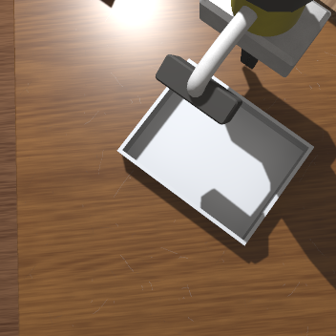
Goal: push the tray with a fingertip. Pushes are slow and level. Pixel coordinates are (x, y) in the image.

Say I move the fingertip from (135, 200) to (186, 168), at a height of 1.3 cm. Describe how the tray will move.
It slides along with almost no turn.
